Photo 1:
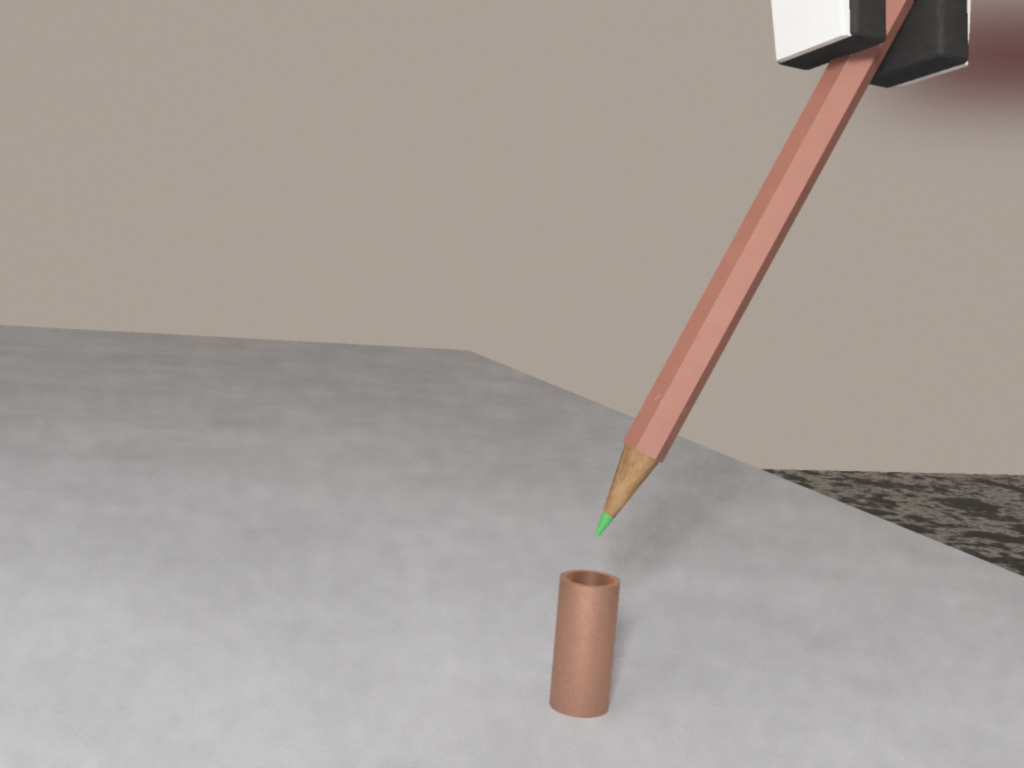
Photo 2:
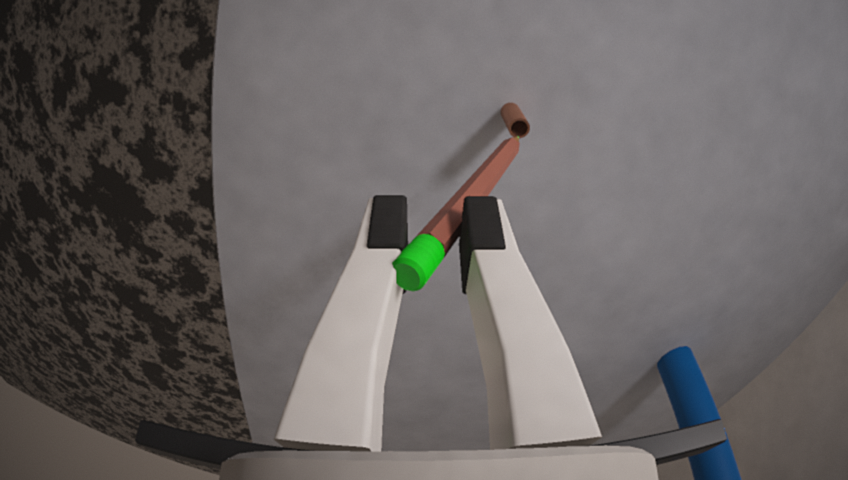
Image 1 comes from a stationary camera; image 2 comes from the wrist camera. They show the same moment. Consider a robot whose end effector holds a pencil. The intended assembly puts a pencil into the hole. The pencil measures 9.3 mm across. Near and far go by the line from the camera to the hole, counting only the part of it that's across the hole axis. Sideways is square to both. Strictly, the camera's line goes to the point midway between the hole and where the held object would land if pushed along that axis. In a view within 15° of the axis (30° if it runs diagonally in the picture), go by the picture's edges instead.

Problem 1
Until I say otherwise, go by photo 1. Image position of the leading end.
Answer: (597, 535)
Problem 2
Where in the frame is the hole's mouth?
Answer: (590, 578)
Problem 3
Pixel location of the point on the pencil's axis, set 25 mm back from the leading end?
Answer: (655, 428)
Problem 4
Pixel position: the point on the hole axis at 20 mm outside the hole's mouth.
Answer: (598, 481)
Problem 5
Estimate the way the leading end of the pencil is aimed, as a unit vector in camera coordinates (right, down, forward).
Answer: [-0.48, 0.88, 0.02]
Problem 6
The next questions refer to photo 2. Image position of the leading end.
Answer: (518, 137)
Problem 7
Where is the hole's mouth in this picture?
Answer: (519, 128)
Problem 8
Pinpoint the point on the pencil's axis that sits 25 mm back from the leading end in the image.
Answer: (509, 148)
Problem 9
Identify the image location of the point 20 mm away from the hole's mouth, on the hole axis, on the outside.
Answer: (527, 143)
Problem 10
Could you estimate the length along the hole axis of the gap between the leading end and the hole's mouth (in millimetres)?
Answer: 8.4 mm
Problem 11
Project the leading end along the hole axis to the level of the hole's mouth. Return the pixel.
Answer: (515, 131)
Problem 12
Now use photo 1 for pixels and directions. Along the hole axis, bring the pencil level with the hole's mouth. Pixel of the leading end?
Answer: (593, 574)
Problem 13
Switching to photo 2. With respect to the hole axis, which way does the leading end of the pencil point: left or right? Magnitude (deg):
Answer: right, 14.7 deg
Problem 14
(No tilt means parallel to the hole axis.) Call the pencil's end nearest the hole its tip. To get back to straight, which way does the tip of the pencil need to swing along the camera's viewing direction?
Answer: Toward the camera
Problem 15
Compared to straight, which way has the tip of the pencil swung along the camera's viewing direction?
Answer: Away from the camera
